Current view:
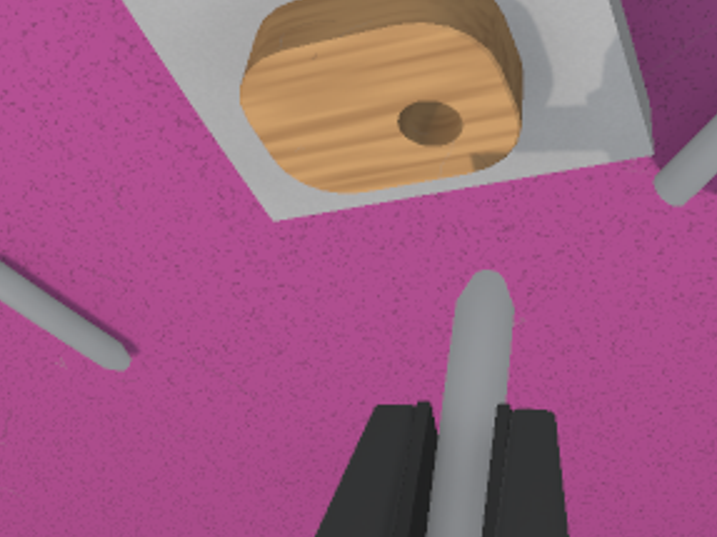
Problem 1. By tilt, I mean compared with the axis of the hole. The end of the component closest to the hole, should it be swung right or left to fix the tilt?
It should be swung left.
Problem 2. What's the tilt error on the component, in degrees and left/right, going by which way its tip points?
3° right
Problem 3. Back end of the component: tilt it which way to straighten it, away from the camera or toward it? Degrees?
Away from the camera, 2°
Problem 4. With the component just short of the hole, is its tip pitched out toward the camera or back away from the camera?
Back away from the camera
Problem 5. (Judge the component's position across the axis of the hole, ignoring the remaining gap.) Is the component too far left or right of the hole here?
right
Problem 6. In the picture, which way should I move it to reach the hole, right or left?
left
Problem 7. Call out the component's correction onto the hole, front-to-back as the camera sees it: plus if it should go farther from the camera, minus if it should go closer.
-1.3 mm
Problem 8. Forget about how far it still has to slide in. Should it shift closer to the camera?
Yes
